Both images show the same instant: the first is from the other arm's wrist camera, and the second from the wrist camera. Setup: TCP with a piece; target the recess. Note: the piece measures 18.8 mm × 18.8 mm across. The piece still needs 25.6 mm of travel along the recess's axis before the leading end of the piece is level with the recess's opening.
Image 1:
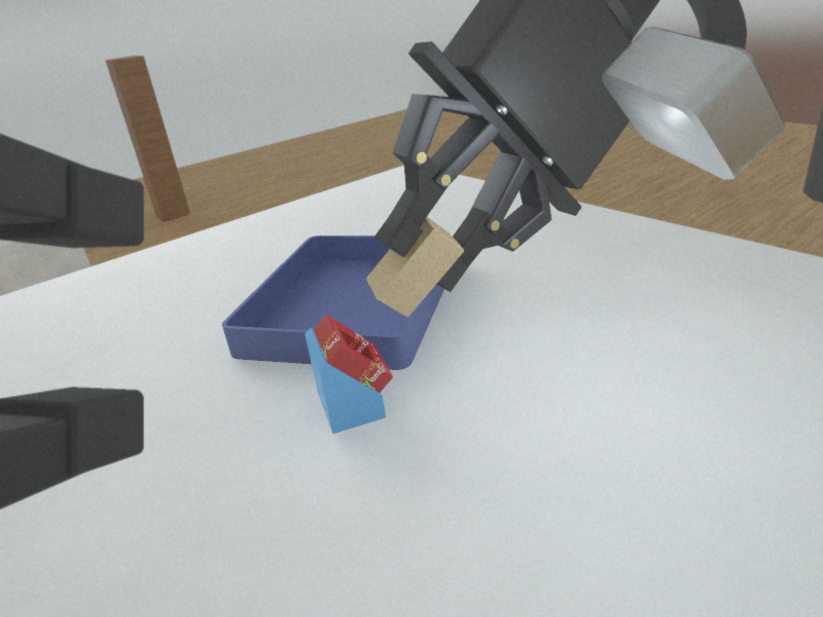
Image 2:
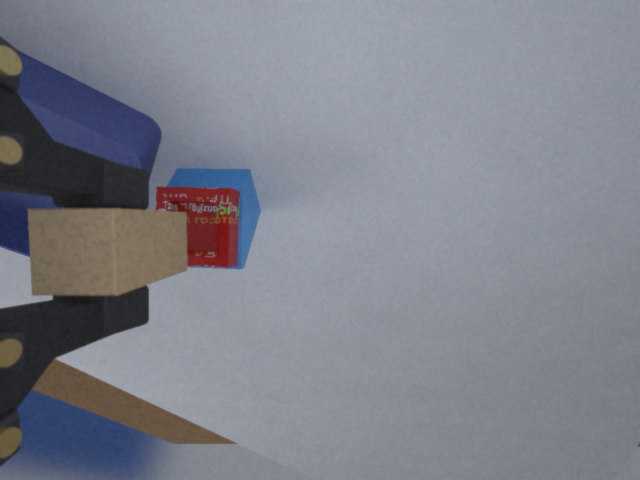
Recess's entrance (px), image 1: (359, 344)
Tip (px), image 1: (386, 298)
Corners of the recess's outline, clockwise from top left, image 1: (338, 324), (369, 344), (381, 365), (348, 345)
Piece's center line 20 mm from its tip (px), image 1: (414, 264)
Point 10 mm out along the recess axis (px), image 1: (373, 328)
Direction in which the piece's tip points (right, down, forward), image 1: [-0.63, 0.74, 0.22]
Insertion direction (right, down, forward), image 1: [-0.64, 0.76, 0.12]
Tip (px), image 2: (158, 241)
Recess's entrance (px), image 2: (191, 226)
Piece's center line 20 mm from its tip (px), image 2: (123, 245)
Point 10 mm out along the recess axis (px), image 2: (179, 225)
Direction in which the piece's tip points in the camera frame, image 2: [0.03, -0.06, 1.00]
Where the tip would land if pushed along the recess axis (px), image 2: (194, 241)
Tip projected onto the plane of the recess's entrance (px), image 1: (351, 340)
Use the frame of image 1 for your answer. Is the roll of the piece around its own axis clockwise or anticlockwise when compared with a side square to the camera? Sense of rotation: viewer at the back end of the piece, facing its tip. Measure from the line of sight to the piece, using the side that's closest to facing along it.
Anticlockwise
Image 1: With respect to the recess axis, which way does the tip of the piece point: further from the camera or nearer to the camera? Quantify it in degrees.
6.0° further
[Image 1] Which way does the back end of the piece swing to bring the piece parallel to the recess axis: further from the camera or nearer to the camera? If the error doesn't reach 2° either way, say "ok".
Further
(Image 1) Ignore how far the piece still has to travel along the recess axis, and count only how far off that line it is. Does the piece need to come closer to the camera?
No.
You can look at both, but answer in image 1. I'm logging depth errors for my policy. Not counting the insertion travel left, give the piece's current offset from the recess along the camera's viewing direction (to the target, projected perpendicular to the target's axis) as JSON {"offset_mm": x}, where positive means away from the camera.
{"offset_mm": -4.2}
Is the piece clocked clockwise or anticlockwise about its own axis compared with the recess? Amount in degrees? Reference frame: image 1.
1.9° anticlockwise
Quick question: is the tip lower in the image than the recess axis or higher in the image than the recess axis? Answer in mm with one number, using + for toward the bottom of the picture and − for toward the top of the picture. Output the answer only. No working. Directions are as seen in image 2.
5.8
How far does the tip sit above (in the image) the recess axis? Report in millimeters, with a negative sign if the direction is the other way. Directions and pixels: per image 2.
-5.8
